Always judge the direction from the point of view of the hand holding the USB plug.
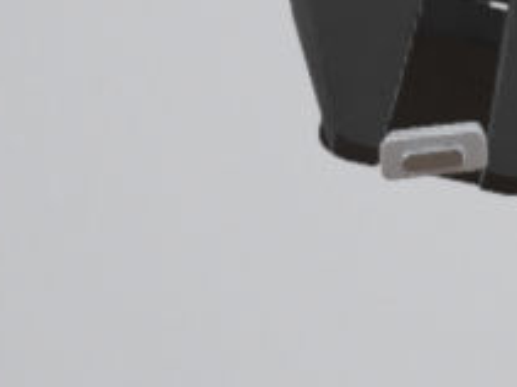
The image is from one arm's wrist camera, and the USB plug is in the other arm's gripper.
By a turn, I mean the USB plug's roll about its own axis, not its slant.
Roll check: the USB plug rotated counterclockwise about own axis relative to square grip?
no
